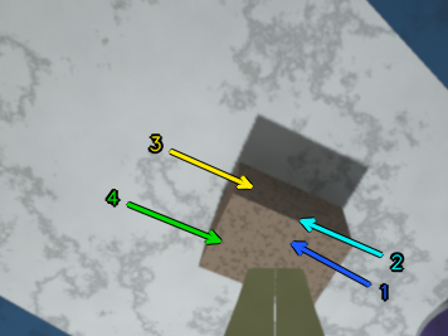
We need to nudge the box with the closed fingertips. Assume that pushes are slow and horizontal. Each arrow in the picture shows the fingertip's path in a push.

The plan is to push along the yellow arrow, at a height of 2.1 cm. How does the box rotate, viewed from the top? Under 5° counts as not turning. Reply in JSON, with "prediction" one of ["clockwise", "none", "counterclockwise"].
{"prediction": "clockwise"}
